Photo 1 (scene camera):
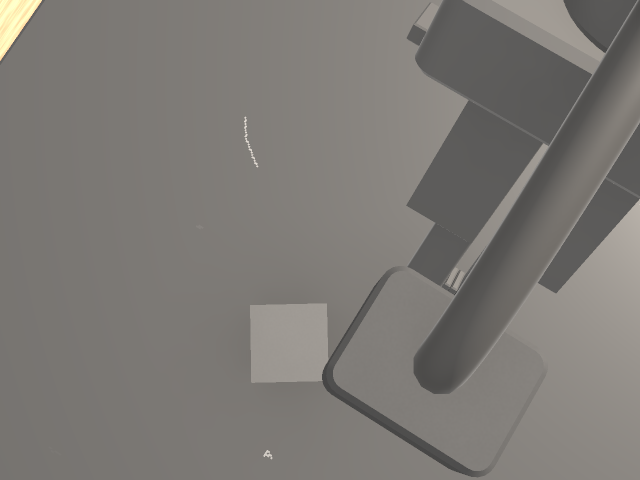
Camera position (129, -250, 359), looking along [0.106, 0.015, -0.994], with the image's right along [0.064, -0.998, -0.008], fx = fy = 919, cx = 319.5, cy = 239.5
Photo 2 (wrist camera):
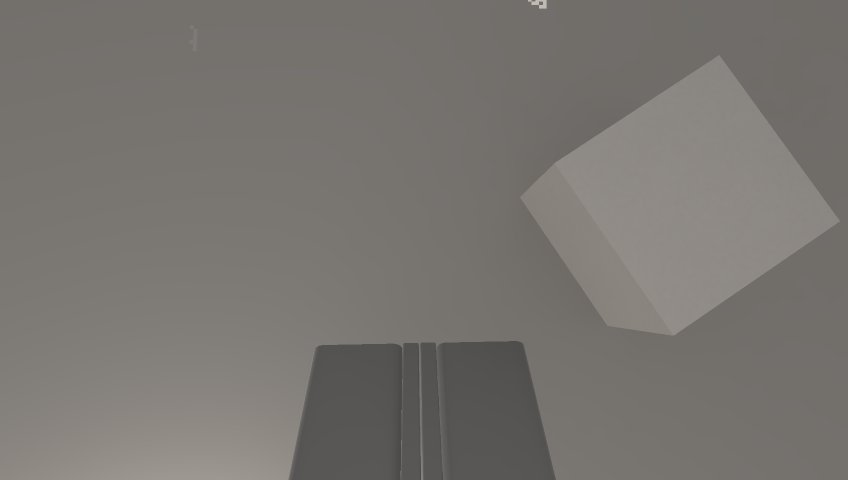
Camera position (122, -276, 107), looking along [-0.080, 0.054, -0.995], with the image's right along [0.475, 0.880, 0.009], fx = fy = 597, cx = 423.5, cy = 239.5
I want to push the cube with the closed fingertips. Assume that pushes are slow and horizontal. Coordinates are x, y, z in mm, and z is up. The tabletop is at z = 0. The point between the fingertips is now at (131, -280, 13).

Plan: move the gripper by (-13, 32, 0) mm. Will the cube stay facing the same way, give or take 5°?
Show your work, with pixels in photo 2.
The push goes from (419, 364) to (559, 192).
In photo 2, it goes mostly up.
The center of mass is at (656, 207).
The push's line passes left of the center of mass.
Pushing up, left of the center of mass, turns it clockwise.
Answer: No.
